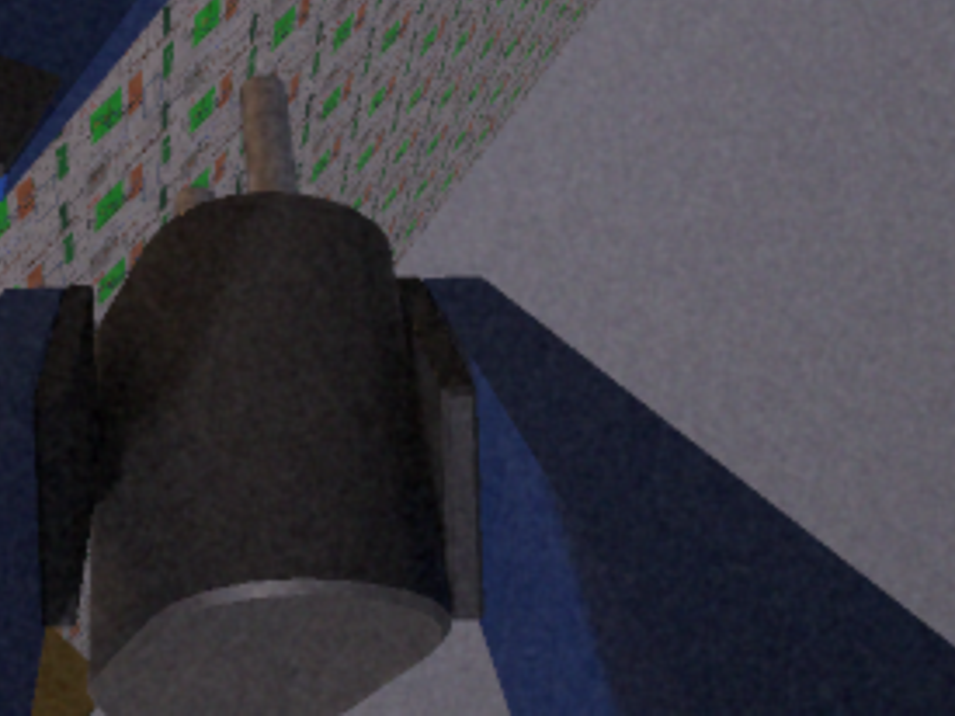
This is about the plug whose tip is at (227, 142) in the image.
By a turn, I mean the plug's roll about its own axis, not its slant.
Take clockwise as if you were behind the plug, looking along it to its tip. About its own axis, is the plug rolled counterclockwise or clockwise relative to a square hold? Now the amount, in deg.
21° clockwise
